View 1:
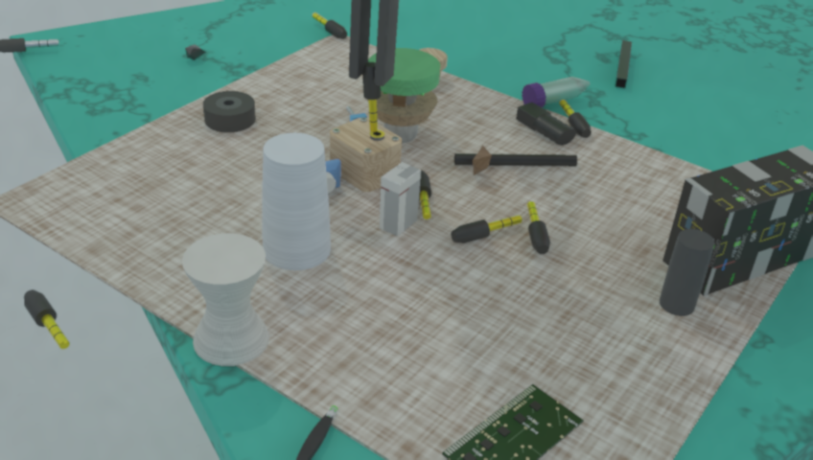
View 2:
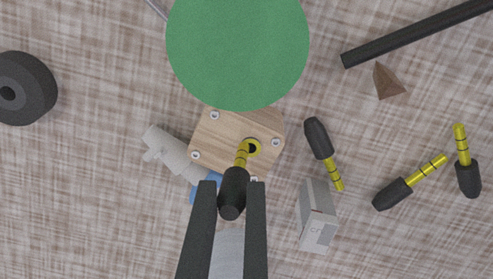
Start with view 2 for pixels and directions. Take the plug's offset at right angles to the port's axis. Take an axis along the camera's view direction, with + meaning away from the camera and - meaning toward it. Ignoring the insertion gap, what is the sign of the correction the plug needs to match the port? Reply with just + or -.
+

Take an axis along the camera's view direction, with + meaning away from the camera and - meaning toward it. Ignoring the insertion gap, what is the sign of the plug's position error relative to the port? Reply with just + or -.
-

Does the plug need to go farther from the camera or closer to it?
Farther from the camera, by 1.4 mm.

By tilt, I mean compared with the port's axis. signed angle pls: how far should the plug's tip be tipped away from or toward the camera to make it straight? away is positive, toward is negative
+2°

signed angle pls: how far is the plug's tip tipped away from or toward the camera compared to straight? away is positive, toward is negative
-2°

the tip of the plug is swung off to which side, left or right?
right

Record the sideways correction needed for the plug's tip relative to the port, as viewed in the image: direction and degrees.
Left, 3°

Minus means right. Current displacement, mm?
3.6 mm
